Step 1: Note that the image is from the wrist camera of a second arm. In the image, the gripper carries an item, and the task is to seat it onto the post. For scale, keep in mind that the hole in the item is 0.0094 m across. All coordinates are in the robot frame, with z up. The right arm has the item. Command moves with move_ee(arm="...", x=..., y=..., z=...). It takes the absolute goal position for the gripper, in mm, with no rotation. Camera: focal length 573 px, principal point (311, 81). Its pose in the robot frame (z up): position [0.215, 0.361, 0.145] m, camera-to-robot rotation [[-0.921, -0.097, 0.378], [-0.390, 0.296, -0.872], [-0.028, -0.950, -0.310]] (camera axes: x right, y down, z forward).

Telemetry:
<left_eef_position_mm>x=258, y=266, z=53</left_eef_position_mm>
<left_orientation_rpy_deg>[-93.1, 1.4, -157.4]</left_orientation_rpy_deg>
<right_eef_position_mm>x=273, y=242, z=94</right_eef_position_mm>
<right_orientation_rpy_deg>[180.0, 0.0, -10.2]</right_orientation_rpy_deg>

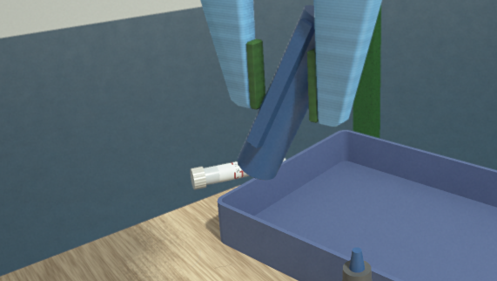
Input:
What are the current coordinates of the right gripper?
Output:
x=273, y=242, z=94

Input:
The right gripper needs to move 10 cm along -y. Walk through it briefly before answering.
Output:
Now at x=273, y=242, z=94
Move by x=0, y=-100, z=0
x: 273 + 0 = 273
y: 242 - 100 = 142
z: 94 + 0 = 94
Answer: move_ee(arm="right", x=273, y=142, z=94)
